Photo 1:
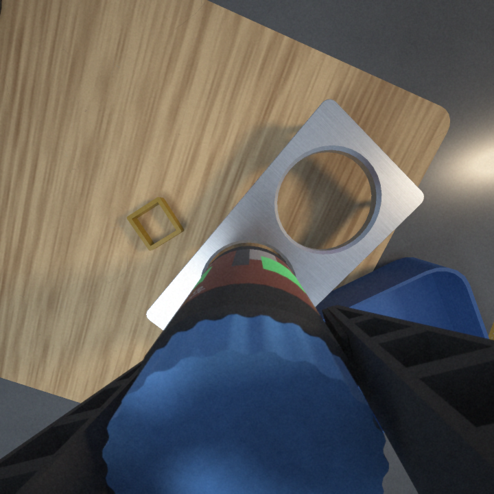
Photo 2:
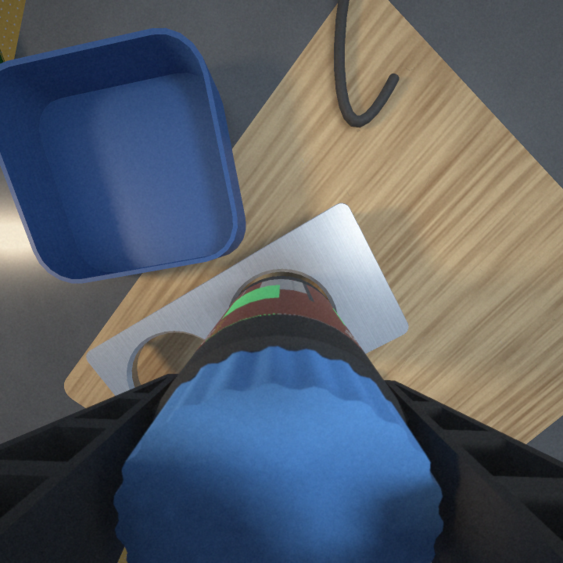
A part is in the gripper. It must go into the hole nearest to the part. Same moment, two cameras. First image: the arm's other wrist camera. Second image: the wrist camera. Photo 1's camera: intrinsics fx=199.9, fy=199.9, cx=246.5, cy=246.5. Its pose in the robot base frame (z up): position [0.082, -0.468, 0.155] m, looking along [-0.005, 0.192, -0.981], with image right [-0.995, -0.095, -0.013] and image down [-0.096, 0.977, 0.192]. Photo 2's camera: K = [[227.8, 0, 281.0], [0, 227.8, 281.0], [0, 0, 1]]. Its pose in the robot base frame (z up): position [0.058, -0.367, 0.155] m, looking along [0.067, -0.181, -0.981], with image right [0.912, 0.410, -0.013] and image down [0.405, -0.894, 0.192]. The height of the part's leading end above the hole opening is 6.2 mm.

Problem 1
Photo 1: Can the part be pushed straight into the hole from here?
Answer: Yes. It's lined up and straight, so push it straight in.
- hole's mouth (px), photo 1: (248, 288)
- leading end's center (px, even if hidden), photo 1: (248, 291)
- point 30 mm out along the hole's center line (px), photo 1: (247, 309)
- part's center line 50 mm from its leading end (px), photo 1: (247, 341)
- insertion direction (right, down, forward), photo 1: [0.01, -0.19, 0.98]
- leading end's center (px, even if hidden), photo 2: (281, 328)
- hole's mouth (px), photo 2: (282, 323)
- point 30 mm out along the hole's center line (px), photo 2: (281, 347)
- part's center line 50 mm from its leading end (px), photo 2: (280, 383)
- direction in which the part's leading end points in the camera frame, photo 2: [0.01, -0.19, 0.98]
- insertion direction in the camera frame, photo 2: [0.01, -0.19, 0.98]
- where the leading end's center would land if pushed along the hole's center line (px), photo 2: (281, 324)
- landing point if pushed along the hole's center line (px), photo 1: (248, 287)
